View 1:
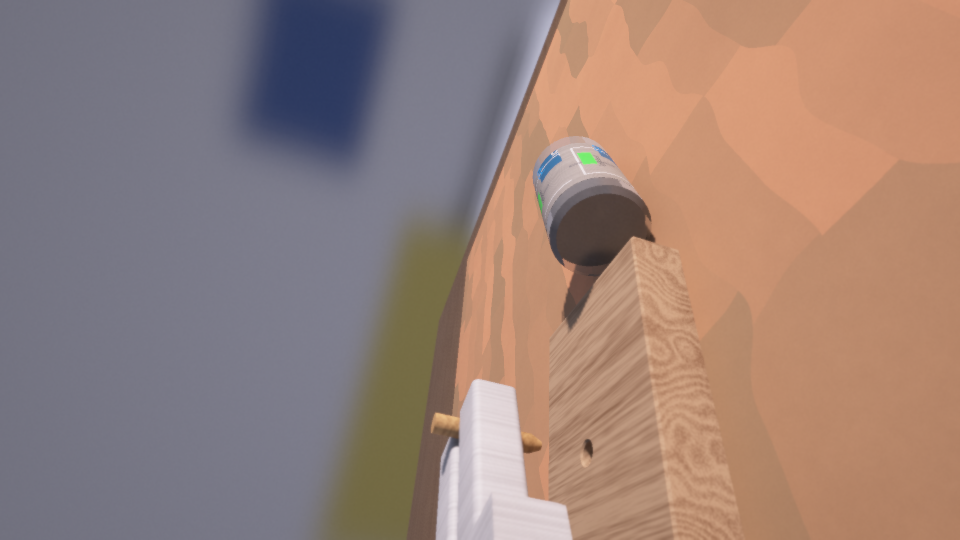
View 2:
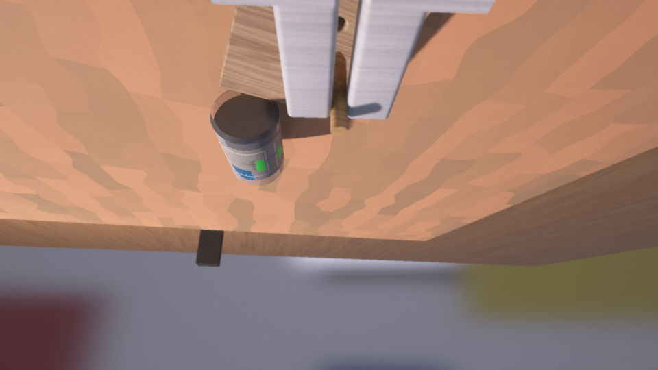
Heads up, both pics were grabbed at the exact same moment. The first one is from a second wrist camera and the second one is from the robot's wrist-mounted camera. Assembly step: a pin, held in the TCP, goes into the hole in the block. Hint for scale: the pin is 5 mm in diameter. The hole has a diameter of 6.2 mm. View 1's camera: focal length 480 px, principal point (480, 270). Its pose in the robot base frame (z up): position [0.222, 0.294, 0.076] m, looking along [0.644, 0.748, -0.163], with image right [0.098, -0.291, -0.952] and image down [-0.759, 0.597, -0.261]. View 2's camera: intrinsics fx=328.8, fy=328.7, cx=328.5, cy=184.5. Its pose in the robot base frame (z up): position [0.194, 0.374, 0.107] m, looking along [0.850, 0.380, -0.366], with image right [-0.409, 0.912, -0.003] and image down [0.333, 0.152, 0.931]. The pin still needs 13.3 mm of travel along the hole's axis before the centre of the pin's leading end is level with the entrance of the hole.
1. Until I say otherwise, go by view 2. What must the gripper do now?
Move the pin 1 mm away from the viewer. Then slide it straight in.
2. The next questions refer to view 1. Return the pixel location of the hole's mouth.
(586, 452)
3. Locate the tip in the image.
(540, 445)
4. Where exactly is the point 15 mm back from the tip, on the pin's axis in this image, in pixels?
(485, 434)
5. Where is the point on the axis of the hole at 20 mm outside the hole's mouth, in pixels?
(516, 437)
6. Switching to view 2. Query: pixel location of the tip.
(338, 53)
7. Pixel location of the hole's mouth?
(337, 25)
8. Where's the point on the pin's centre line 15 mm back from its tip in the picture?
(338, 92)
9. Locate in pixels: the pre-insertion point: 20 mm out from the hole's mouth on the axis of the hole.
(338, 72)
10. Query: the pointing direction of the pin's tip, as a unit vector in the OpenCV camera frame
[0.00, -0.93, 0.37]
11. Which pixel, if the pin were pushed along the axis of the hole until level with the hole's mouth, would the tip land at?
(338, 22)
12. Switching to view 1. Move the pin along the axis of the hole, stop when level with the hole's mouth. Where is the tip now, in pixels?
(587, 456)
